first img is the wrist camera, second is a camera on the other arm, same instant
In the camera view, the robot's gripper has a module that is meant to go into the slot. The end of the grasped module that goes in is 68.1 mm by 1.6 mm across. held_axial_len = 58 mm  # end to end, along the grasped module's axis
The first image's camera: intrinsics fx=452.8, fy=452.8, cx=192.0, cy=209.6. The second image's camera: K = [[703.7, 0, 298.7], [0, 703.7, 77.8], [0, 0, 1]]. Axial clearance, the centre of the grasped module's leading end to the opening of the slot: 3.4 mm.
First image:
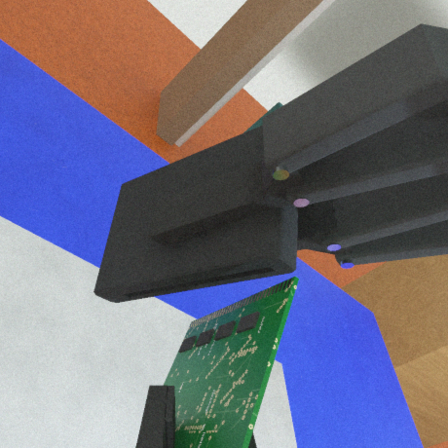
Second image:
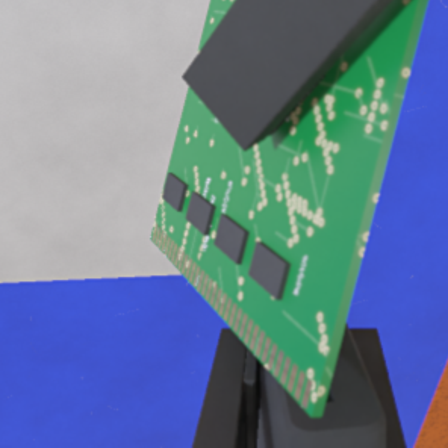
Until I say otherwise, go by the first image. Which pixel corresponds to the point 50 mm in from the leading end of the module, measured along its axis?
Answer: (182, 442)

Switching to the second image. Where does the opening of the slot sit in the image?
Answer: (292, 291)

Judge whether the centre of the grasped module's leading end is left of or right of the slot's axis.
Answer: Left

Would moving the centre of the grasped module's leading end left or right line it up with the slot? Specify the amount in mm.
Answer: Right, 13.9 mm

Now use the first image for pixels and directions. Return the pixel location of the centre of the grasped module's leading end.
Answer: (236, 303)

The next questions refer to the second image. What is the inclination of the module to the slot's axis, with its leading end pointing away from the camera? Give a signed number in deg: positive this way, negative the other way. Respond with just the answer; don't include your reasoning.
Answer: -7

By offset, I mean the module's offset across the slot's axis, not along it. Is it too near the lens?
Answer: Yes

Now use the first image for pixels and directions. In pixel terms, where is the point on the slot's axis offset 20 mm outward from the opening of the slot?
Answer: (181, 339)

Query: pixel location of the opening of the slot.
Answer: (189, 284)

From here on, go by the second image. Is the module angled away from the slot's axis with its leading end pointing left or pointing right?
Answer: Left

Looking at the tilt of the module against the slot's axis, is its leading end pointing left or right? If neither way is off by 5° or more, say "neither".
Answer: Left

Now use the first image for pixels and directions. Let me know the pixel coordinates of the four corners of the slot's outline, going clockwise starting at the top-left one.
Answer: (123, 294), (269, 266), (275, 270), (129, 297)

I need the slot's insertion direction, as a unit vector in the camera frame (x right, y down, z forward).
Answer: [0.14, -0.86, 0.50]

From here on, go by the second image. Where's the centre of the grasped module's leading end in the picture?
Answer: (214, 307)

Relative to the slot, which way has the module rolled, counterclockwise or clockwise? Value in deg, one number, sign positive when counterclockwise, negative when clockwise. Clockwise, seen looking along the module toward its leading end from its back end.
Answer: +21

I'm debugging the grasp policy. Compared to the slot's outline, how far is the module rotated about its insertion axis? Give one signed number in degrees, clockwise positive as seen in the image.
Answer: -21°

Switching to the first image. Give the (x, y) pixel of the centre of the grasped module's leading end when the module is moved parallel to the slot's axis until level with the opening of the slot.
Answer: (237, 294)

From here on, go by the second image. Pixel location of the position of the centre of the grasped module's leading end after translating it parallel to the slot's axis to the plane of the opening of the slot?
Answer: (215, 326)

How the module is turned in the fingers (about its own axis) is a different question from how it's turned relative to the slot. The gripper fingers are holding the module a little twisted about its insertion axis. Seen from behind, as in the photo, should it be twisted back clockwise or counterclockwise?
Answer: Counterclockwise

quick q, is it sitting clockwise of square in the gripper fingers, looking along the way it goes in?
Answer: yes

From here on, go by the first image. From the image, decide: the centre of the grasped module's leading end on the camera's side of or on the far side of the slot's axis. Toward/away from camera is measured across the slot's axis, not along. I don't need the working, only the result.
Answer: Far side

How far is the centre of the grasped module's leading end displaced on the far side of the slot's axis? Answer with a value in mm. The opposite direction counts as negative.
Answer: +4.1
